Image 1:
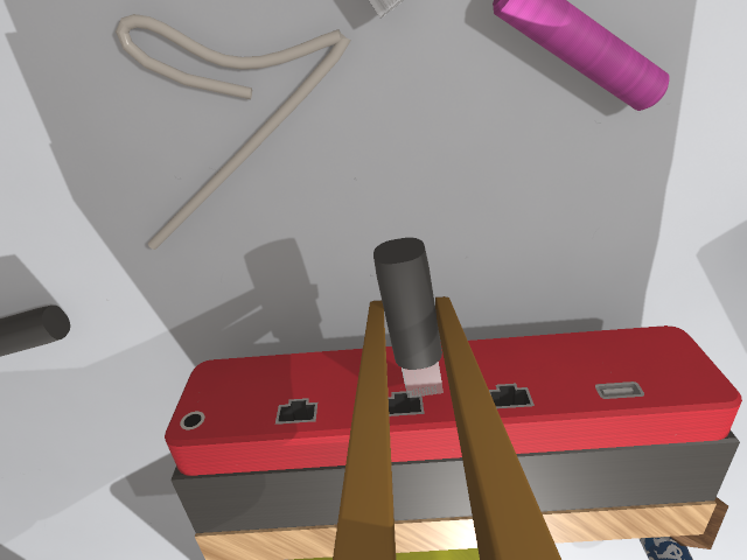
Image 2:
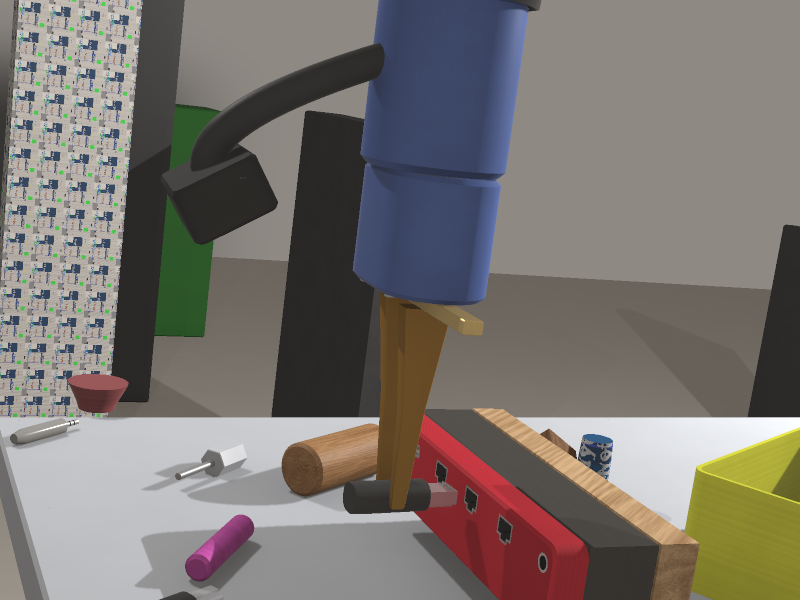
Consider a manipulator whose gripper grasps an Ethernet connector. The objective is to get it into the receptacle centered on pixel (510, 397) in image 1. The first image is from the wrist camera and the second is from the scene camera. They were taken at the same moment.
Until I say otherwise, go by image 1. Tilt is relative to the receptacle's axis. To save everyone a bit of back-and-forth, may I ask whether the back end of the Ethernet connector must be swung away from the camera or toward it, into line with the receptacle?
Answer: Away
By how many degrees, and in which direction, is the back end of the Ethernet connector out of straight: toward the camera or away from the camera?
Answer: 2°, toward the camera
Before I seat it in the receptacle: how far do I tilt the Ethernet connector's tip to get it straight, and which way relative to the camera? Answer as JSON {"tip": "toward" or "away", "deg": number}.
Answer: {"tip": "toward", "deg": 2}
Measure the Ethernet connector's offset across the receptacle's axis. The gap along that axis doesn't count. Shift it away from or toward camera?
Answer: Away
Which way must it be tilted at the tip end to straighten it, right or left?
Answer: left
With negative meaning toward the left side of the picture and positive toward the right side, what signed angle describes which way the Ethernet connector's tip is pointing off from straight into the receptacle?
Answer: +6°
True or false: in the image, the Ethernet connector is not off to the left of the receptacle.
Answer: False
